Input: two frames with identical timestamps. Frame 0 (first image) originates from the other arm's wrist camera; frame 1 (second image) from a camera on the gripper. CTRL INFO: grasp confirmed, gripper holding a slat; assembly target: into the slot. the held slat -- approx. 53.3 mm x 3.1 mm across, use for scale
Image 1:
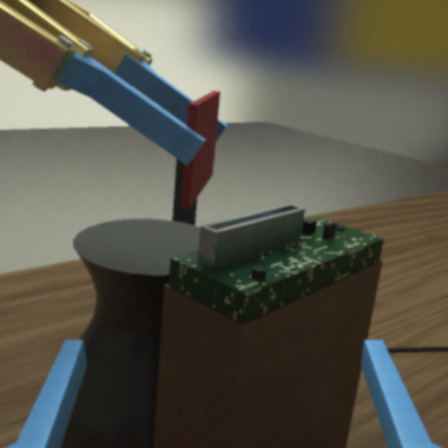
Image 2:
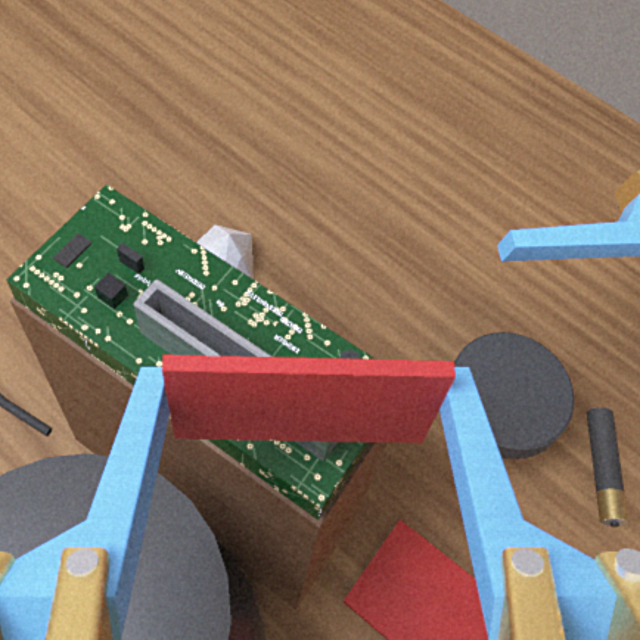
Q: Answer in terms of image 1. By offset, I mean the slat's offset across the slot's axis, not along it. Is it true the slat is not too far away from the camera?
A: Yes
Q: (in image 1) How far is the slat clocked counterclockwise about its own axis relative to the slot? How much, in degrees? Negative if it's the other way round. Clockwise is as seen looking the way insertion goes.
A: 35
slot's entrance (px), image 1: (256, 216)
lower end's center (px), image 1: (198, 190)
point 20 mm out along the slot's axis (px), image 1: (262, 170)
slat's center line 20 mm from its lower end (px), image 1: (202, 139)
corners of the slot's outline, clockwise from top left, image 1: (206, 226), (290, 205), (299, 208), (216, 230)
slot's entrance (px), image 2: (238, 355)
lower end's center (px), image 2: (299, 434)
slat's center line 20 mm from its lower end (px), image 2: (304, 399)
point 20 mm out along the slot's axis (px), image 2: (237, 318)
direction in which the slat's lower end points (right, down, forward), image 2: [-0.06, 0.57, 0.82]
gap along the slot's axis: 12.2 mm
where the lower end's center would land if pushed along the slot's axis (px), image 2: (296, 452)
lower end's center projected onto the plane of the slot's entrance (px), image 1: (196, 219)
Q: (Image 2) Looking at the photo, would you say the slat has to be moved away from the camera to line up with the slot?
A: Yes
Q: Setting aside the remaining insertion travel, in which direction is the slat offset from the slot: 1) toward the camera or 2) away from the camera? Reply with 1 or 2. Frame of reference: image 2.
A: 1
